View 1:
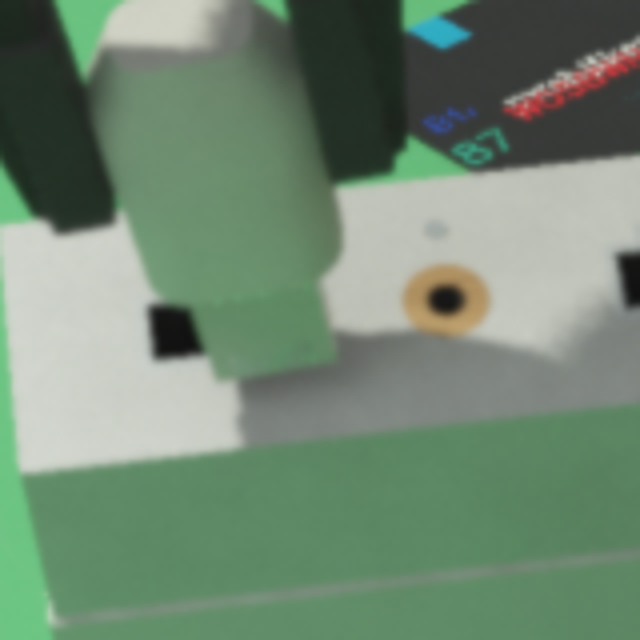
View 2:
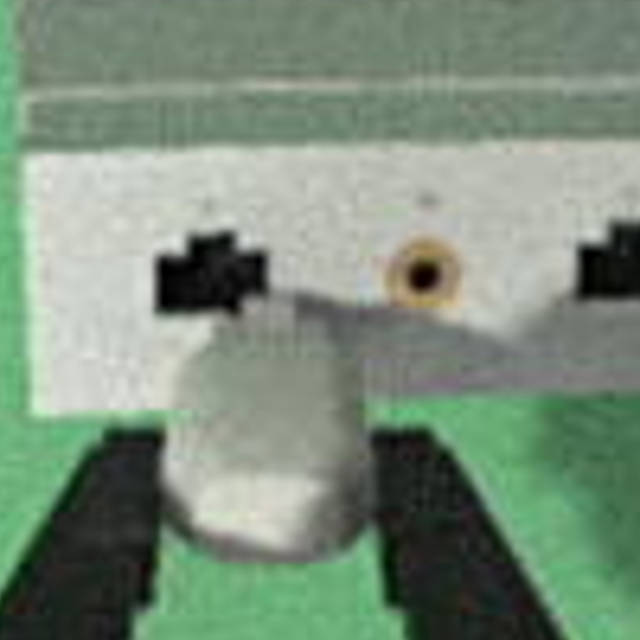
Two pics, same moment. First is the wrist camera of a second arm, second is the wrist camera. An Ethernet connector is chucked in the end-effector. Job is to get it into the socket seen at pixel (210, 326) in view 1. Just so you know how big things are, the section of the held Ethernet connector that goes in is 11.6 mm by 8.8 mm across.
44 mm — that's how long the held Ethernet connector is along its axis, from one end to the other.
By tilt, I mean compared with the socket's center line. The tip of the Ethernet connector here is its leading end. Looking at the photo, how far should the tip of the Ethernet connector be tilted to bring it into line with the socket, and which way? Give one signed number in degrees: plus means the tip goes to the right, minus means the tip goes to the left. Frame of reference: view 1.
-7°
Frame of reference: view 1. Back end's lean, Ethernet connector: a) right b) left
b
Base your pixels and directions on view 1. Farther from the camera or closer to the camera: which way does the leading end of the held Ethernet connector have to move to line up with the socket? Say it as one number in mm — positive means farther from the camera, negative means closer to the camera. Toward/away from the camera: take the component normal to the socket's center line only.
6
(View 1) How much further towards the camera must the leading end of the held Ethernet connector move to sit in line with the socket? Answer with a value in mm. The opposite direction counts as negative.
-6
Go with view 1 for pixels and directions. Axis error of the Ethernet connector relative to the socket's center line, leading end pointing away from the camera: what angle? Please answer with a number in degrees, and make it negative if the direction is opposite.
-2
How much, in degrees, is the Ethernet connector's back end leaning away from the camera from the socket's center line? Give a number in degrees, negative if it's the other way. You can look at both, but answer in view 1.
2
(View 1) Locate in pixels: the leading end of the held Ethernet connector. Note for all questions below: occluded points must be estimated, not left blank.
(273, 345)
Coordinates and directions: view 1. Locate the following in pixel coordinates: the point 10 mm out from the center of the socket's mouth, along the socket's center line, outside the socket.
(202, 262)
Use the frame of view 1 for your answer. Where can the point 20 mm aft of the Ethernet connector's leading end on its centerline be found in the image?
(233, 210)
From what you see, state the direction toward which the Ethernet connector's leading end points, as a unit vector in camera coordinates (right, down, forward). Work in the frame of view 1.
[0.12, 0.46, 0.88]
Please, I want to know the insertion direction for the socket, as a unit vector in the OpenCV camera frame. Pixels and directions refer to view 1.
[0.00, 0.45, 0.89]
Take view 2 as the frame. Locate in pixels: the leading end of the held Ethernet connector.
(269, 348)
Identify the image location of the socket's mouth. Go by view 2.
(210, 283)
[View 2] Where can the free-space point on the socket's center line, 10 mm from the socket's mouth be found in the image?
(219, 315)
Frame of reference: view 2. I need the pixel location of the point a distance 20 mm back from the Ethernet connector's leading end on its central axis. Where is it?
(269, 417)
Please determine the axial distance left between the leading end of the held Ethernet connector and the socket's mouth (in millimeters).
4
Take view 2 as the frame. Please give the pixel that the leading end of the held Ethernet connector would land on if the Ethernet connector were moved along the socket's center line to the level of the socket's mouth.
(264, 334)
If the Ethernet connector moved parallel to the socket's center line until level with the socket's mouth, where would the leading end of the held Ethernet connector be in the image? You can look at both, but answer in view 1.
(276, 371)
